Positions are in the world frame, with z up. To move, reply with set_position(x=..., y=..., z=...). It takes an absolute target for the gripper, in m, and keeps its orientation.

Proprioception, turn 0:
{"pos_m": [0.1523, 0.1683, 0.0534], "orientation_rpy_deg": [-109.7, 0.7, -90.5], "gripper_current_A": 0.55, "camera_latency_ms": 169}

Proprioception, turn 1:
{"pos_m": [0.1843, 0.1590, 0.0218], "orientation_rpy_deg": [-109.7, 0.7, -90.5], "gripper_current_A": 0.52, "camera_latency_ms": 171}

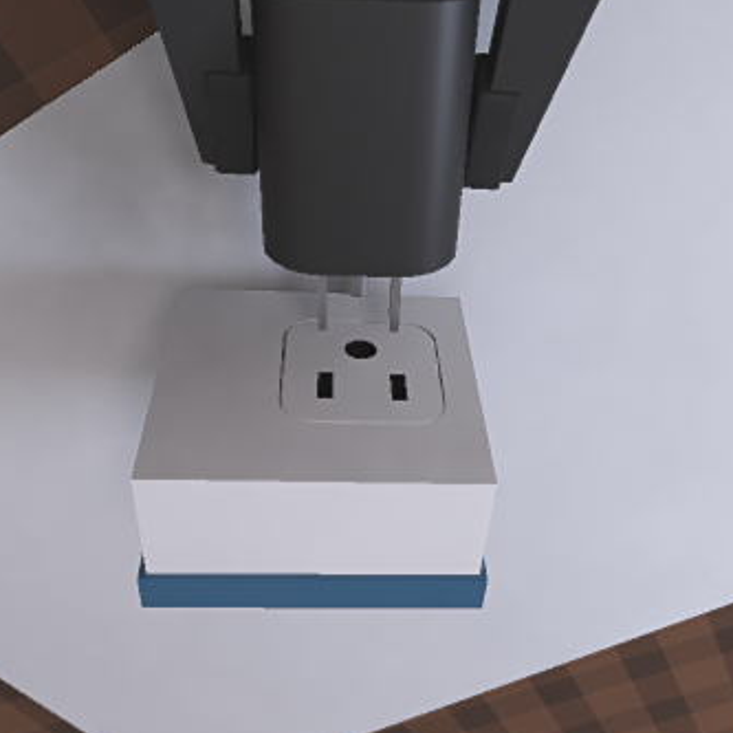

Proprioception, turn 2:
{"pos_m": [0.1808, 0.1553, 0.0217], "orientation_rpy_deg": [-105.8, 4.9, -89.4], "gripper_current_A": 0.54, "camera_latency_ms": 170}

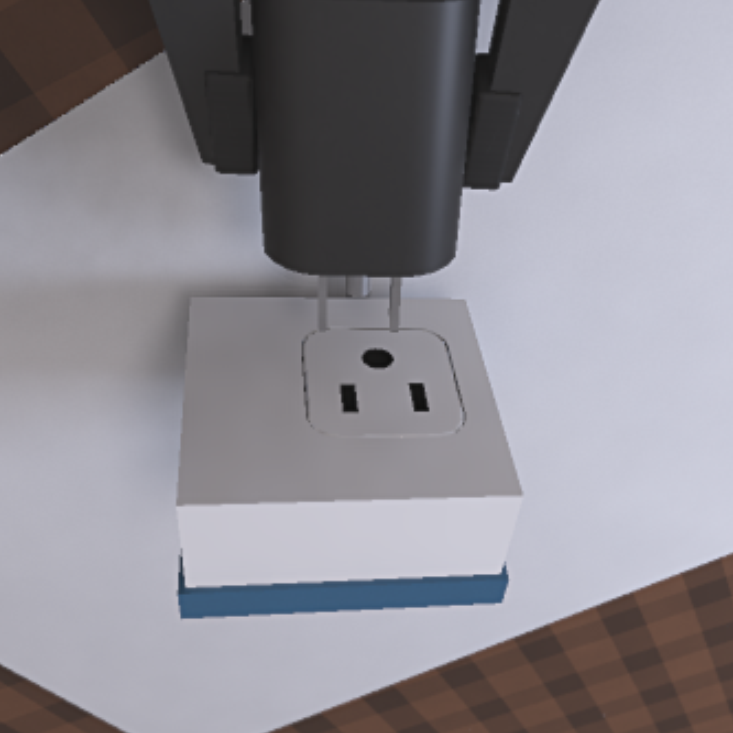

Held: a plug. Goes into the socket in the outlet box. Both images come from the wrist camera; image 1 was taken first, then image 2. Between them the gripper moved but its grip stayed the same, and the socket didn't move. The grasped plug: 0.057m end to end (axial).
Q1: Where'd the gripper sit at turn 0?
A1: [0.1523, 0.1683, 0.0534]

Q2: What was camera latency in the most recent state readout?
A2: 170 ms
